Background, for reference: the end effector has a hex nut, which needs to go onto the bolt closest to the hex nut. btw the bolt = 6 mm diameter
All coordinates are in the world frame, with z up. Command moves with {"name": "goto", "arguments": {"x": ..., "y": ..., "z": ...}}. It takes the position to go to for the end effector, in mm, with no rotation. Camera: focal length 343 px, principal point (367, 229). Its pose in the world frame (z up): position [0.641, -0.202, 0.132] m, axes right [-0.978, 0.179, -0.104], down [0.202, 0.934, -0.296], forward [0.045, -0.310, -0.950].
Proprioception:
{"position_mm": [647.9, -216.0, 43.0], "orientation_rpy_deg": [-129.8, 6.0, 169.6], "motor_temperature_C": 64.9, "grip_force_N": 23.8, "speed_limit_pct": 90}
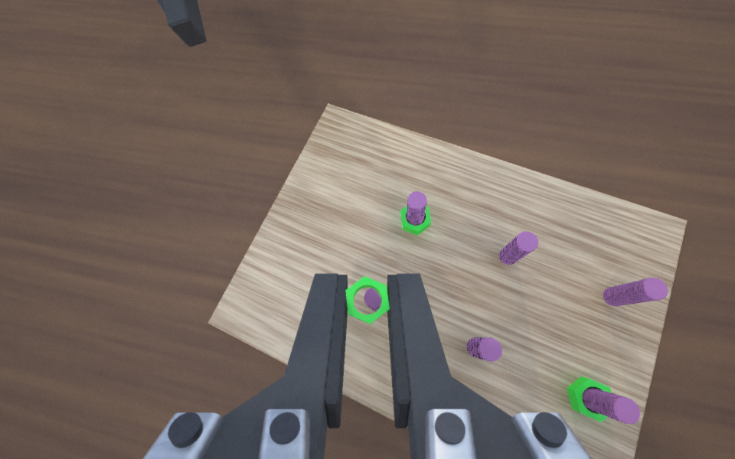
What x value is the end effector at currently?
647.9

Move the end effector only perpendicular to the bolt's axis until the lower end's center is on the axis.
{"name": "goto", "arguments": {"x": 646.7, "y": -217.9, "z": 43.0}}

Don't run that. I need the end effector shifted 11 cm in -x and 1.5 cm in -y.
{"name": "goto", "arguments": {"x": 537.9, "y": -231.0, "z": 43.0}}
